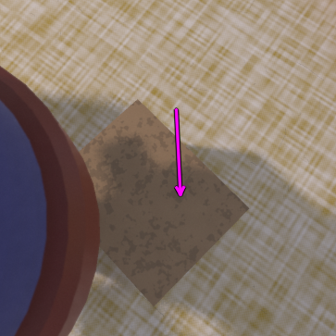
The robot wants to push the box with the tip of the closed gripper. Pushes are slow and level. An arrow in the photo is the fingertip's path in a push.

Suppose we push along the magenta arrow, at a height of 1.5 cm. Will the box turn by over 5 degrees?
Yes.
